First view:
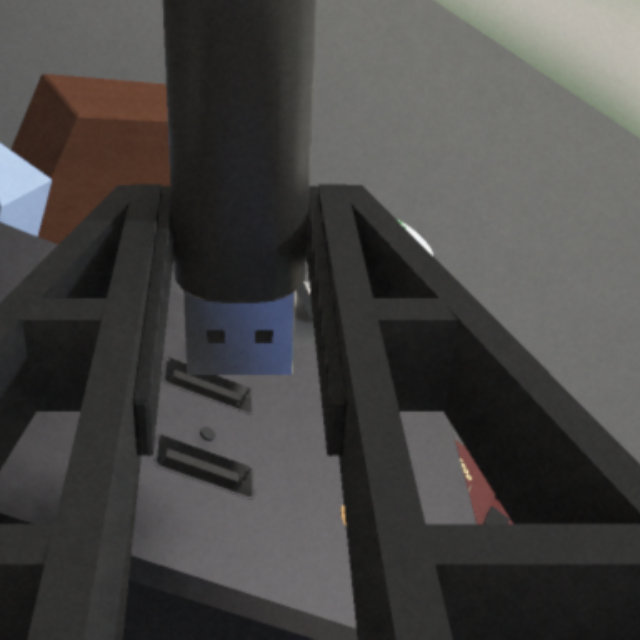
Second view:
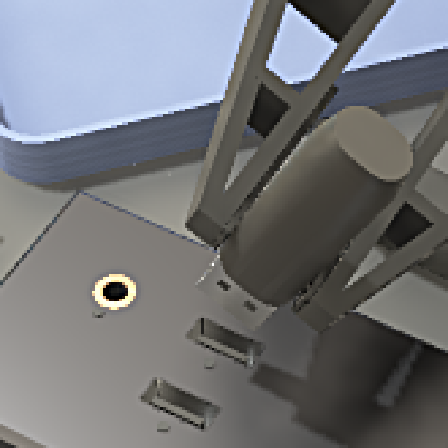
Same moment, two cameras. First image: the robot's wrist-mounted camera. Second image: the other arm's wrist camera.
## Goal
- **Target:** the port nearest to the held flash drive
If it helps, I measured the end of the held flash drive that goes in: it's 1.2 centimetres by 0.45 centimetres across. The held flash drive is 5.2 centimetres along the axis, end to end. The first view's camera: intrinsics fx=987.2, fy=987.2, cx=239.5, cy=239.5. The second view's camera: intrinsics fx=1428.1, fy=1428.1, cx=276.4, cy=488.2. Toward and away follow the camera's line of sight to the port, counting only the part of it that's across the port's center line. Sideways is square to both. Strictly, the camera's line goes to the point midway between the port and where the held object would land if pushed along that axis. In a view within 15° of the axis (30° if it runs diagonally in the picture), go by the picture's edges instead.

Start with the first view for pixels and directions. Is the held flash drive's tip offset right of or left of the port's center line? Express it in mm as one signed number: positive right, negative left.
-3
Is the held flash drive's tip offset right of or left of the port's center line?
left
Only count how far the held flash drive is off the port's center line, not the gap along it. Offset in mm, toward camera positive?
-1 mm
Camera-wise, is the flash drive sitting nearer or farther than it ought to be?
farther
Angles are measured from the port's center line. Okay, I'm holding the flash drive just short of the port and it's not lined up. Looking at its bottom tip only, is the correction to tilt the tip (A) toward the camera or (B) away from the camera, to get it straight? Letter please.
A
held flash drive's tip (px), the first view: (240, 363)
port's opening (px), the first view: (205, 466)
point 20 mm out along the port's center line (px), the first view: (282, 349)
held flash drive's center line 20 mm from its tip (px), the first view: (240, 213)
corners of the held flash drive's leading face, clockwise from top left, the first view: (188, 351), (291, 351), (293, 376), (186, 376)
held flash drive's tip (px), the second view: (231, 300)
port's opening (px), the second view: (225, 341)
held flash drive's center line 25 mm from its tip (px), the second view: (292, 232)
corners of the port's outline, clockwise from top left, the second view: (201, 317), (264, 345), (249, 366), (185, 337)
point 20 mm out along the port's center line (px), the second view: (221, 265)
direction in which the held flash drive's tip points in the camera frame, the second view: [-0.39, 0.28, 0.88]
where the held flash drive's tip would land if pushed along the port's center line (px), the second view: (233, 354)
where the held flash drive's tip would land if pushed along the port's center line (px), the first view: (186, 448)
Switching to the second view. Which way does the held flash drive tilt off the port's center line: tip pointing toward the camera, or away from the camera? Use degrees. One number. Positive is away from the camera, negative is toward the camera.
+15
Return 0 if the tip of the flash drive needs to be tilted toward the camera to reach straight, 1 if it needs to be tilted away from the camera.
0
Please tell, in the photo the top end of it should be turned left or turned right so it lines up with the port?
left
